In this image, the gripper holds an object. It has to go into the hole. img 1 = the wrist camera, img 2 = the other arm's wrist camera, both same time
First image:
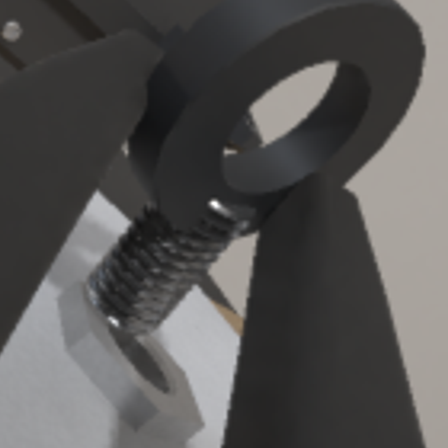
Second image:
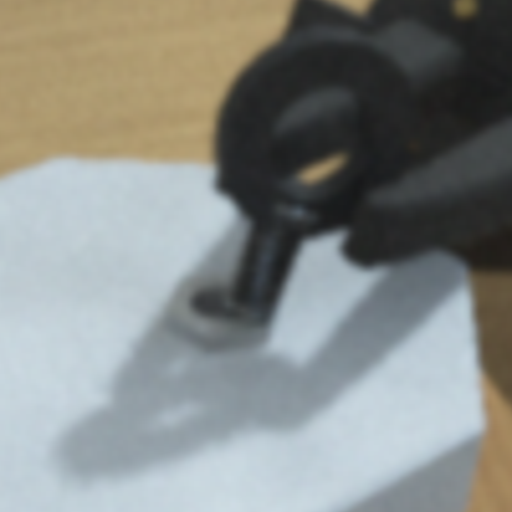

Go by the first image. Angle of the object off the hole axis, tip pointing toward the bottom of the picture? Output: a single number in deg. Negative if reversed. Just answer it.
8.3
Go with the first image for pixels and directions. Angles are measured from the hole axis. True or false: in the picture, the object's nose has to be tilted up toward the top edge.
True
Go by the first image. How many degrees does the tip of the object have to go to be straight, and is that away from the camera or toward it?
17.3°, toward the camera
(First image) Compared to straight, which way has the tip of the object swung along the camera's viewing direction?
Away from the camera
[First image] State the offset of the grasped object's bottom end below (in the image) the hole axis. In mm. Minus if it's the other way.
-5.7
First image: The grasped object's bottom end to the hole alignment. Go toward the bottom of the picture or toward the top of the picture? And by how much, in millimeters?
5.7 mm down
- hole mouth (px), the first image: (141, 353)
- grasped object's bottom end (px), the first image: (120, 304)
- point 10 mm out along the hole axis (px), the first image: (207, 299)
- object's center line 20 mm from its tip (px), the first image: (225, 179)
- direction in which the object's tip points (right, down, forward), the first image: [-0.63, 0.76, 0.17]
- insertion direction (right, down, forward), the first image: [-0.76, 0.64, -0.11]
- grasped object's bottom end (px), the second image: (249, 304)
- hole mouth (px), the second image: (223, 302)
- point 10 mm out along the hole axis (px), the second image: (224, 251)
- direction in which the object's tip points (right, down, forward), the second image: [-0.30, 0.75, 0.59]
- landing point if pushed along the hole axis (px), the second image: (248, 314)
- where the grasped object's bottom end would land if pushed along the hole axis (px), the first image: (108, 315)
